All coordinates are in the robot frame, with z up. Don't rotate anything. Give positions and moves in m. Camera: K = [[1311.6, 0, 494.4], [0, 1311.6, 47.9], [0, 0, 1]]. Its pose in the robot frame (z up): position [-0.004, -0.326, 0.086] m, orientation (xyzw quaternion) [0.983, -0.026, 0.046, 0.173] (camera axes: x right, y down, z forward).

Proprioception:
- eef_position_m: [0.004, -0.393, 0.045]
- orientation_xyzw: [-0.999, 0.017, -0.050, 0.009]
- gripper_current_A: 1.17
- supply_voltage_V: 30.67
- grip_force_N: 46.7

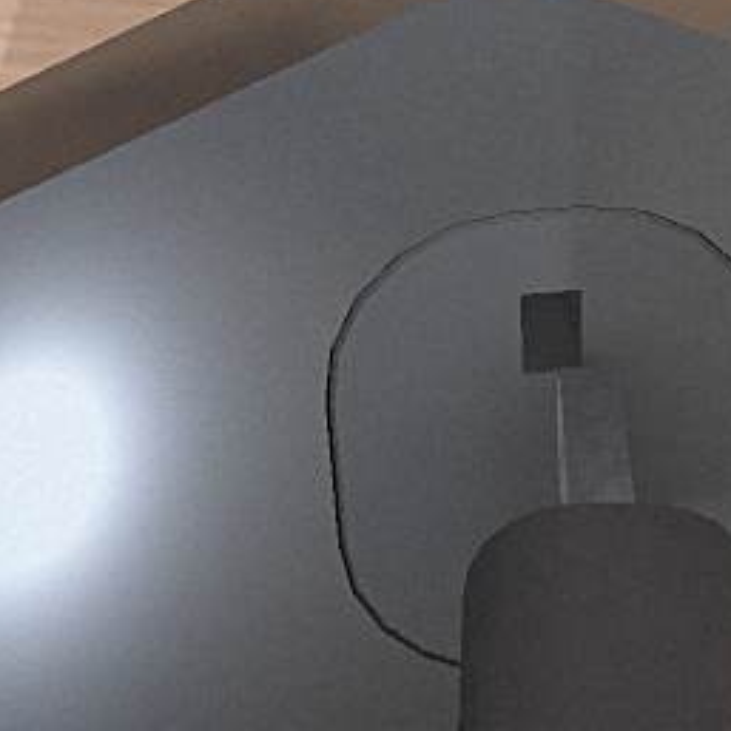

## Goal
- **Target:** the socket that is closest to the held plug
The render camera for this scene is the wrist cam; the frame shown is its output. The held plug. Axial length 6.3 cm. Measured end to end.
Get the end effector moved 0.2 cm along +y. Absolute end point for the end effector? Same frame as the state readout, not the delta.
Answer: [0.004, -0.391, 0.045]
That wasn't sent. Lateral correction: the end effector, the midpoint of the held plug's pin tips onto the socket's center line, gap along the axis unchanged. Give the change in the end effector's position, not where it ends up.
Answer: [-0.001, 0.003, 0.000]
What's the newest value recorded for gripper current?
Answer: 1.17 A
